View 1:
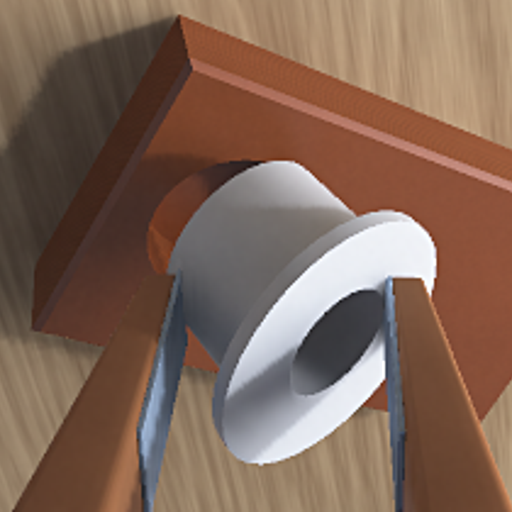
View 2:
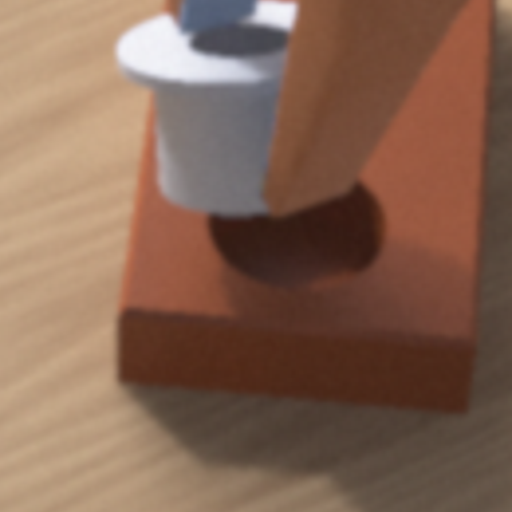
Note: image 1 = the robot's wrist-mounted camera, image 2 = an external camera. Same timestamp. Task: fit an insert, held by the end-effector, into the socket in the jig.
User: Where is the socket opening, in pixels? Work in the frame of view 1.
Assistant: (232, 231)
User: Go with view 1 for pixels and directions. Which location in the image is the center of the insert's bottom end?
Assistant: (245, 240)
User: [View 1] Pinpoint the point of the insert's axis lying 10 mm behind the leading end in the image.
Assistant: (292, 291)
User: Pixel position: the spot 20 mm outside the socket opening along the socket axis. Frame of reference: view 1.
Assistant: (259, 341)
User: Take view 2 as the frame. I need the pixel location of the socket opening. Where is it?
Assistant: (297, 224)
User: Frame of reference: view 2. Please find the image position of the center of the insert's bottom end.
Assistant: (250, 181)
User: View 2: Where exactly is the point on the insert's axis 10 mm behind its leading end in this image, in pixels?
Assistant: (246, 107)
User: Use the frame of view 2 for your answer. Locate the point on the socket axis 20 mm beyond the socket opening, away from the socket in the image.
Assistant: (305, 112)
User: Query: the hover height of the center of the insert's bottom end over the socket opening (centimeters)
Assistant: 1.06
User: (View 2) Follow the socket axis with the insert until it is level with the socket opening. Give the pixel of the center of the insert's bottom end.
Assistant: (247, 238)
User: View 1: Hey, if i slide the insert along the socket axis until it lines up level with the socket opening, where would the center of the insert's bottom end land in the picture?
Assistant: (232, 189)
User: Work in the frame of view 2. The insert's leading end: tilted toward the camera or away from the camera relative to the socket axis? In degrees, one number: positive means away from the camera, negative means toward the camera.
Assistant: -24
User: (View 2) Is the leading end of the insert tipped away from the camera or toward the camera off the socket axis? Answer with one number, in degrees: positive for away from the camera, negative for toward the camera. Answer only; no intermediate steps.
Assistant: -24
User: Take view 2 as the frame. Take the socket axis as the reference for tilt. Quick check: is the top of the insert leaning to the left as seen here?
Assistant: Yes.
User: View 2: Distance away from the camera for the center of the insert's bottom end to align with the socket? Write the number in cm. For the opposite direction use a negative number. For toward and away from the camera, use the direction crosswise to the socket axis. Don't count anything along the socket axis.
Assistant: +0.34
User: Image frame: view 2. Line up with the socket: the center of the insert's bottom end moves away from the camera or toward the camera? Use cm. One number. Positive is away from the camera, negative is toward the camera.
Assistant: +0.34
